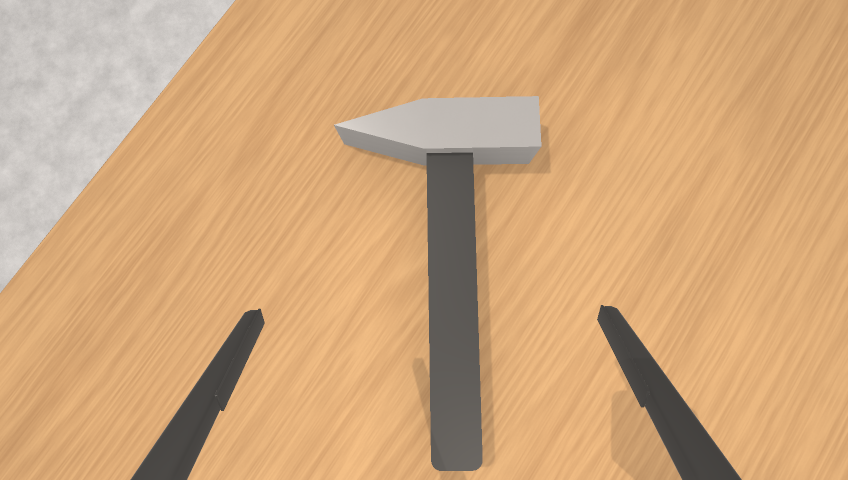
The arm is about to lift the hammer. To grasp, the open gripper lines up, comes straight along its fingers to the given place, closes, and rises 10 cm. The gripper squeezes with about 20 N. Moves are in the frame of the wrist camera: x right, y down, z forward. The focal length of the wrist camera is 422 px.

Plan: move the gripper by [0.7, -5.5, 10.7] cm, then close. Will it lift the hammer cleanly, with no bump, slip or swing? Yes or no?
Yes

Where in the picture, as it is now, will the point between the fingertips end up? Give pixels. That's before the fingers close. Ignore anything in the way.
[440, 178]

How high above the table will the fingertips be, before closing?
1.0 cm

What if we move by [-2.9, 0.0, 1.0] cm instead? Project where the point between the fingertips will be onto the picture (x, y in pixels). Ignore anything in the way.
[340, 308]

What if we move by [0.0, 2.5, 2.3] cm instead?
[429, 373]

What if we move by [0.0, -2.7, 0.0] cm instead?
[430, 223]

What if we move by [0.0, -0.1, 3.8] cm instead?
[428, 294]
